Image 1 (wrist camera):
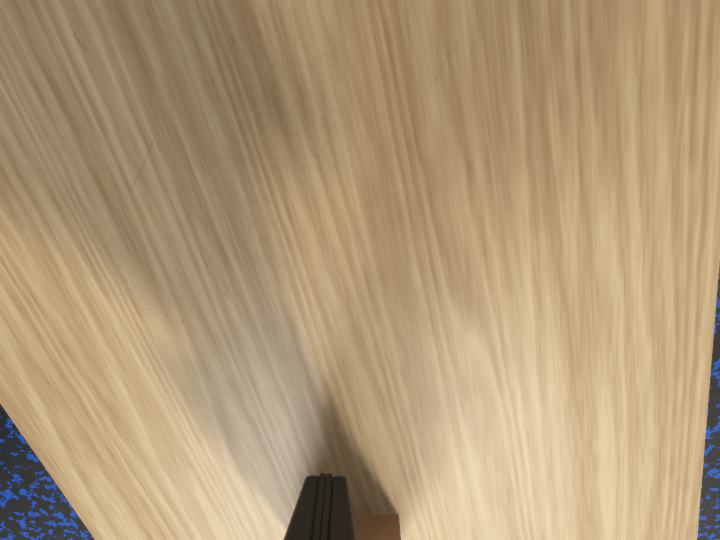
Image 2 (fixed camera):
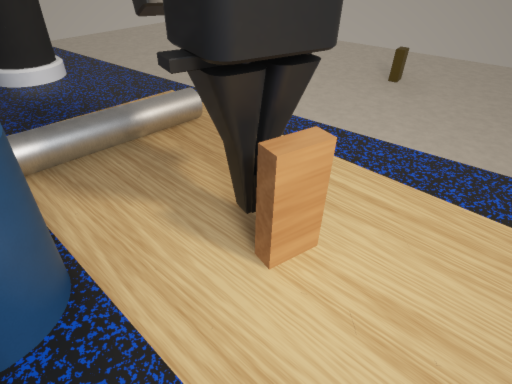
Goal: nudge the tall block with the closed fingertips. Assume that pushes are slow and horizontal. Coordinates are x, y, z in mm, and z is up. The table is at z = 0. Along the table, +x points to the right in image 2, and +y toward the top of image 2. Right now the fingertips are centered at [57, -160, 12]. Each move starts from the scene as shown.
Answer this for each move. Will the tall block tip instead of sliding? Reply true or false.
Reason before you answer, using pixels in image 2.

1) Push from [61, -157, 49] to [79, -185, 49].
Center of mass: [291, 201]
Path: [257, 156] to [290, 182]
The push is 49 mm up, and the edge of the base is 8 mm past the center of mass.
Tipping takes table friction over about 0.2, and most tables have more.
Answer: true

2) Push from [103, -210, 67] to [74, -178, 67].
Center of mass: [291, 201]
Path: [353, 181] to [283, 146]
The push is 67 mm up, and the edge of the base is 8 mm past the center of mass.
Tipping takes table friction over about 0.1, and most tables have more.
Answer: true
